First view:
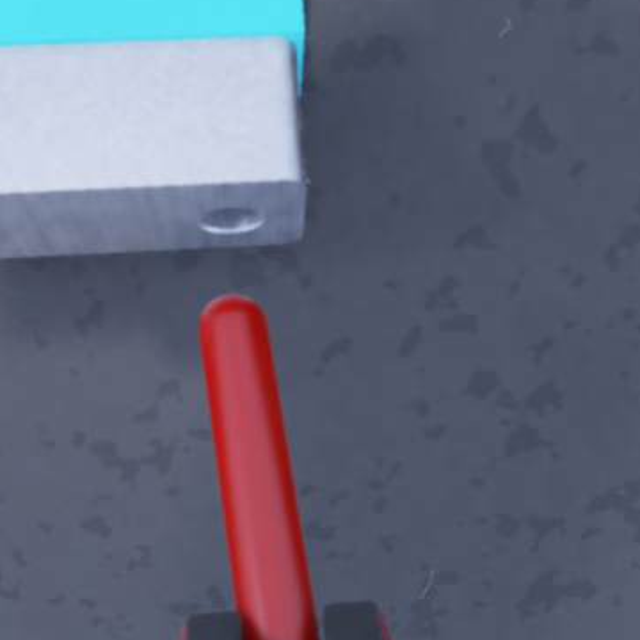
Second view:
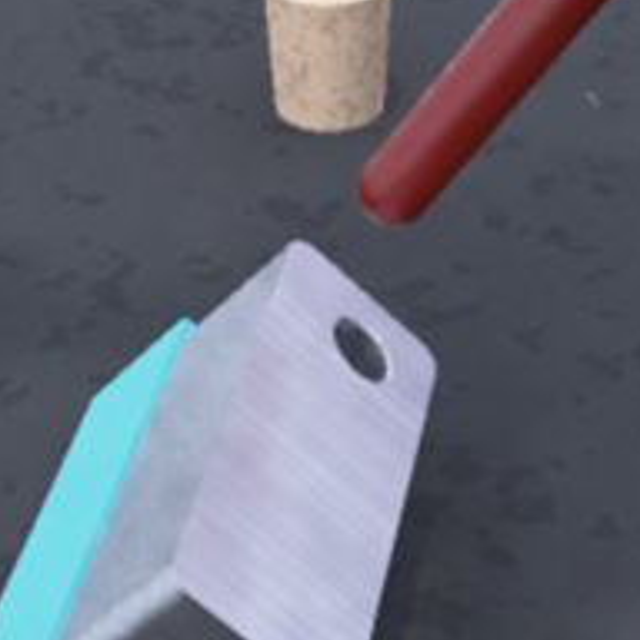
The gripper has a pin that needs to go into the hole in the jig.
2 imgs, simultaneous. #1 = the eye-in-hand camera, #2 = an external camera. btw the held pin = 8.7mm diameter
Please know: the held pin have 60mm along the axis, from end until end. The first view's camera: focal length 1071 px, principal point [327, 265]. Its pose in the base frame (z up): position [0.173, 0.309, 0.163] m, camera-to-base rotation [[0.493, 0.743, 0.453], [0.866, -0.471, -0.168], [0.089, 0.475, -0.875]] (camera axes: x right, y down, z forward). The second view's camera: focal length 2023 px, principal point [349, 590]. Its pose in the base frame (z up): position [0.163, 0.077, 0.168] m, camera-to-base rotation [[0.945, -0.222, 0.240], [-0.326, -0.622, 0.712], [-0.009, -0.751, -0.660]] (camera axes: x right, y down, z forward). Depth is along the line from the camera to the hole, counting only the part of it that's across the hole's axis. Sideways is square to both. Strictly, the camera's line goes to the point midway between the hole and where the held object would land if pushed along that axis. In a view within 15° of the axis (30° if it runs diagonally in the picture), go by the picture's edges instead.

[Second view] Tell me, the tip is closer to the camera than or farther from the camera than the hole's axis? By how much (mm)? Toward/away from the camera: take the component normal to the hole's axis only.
closer, 4.3 mm

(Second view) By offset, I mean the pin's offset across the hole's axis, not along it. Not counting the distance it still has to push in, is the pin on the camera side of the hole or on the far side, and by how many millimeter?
On the camera side, 4.3 mm.
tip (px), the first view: [228, 298]
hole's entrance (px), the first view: [230, 220]
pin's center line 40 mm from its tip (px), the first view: [277, 618]
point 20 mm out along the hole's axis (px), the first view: [237, 355]
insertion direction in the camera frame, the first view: [-0.07, -0.95, 0.31]
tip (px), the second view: [373, 215]
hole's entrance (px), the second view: [362, 349]
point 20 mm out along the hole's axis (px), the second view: [475, 258]
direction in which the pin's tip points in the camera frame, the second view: [-0.59, 0.61, 0.54]
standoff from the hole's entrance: 15.4 mm
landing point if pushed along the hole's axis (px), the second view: [288, 288]
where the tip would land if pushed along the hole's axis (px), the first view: [223, 187]
